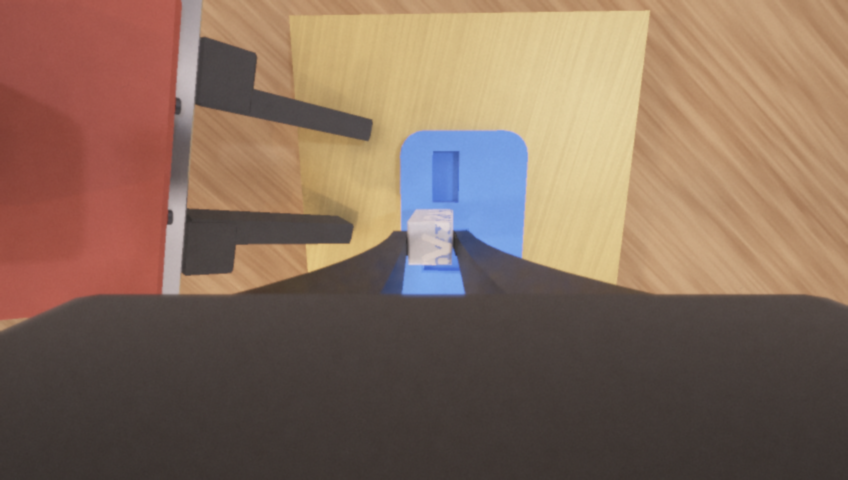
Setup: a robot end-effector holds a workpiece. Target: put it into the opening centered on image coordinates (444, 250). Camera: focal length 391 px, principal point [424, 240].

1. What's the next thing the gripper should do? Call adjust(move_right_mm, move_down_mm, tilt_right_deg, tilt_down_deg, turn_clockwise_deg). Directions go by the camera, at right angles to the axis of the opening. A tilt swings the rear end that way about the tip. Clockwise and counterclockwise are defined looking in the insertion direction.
adjust(4.5, 13.2, 3, 0, 1)
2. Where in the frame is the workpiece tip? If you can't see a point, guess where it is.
[434, 227]
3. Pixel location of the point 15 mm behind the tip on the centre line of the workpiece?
[432, 235]
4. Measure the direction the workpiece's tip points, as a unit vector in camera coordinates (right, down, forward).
[0.09, -0.23, 0.97]
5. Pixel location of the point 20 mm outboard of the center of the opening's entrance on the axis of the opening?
[445, 263]
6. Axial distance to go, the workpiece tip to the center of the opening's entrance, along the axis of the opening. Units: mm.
10.8 mm
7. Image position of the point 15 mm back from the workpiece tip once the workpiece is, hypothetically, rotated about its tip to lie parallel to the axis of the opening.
[434, 235]
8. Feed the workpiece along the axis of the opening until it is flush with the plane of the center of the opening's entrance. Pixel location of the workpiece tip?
[435, 222]
